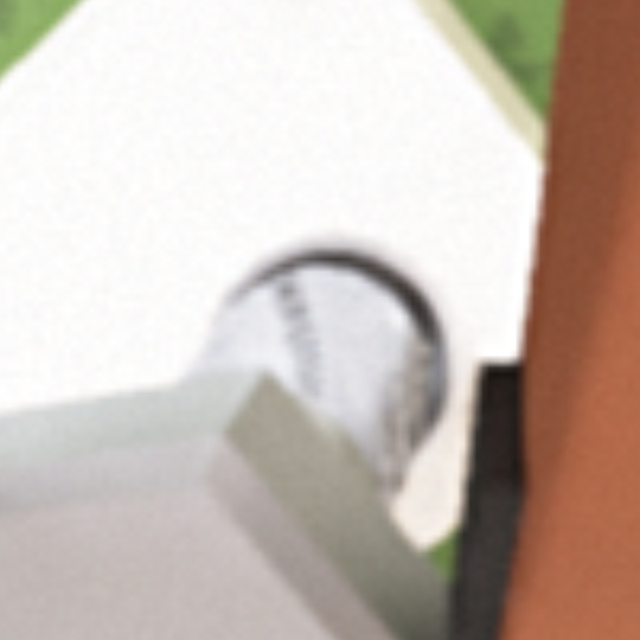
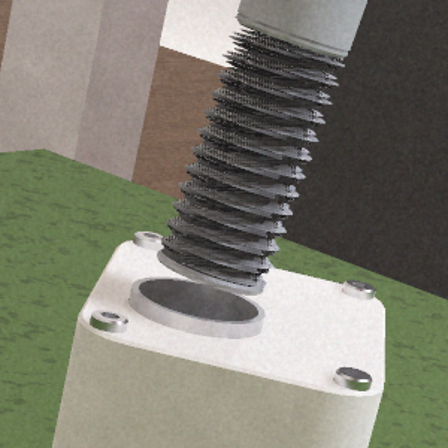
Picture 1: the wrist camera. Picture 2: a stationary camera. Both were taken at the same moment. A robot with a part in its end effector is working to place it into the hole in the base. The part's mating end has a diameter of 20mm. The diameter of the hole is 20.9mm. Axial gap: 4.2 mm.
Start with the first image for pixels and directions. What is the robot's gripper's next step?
Swing the part's tail end 7.6° right, pivoting on its leading end. Shift the part 1.2 mm right. Then push it straight in.
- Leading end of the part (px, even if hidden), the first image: (319, 384)
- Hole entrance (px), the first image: (332, 372)
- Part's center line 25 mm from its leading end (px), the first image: (278, 456)
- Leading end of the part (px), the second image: (208, 276)
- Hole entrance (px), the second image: (198, 299)
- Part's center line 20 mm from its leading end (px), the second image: (247, 162)
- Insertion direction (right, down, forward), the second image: [-0.20, 0.89, 0.40]
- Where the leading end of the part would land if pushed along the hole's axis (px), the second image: (203, 299)
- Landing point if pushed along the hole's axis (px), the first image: (319, 372)
